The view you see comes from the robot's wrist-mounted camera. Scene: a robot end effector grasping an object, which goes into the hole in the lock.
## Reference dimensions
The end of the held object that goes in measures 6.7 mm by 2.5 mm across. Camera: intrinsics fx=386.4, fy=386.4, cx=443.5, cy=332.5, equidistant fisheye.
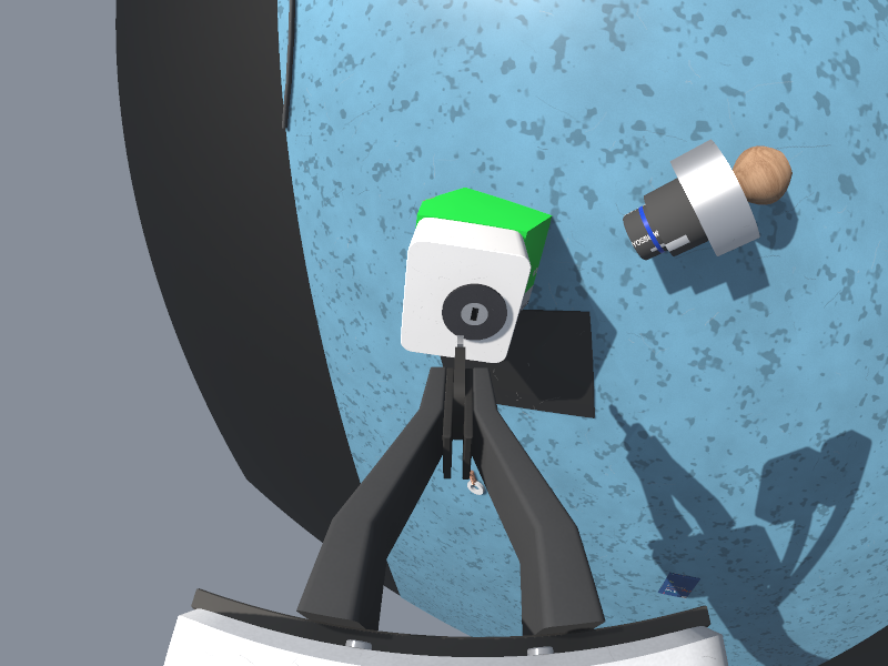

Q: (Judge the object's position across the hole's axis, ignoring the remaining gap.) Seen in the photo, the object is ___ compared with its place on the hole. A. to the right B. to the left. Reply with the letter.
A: B

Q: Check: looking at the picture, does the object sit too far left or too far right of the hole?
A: Too far left

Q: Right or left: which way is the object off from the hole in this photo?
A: It's off to the left.

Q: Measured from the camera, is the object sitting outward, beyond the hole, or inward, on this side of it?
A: Inward

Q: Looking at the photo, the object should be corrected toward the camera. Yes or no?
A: No
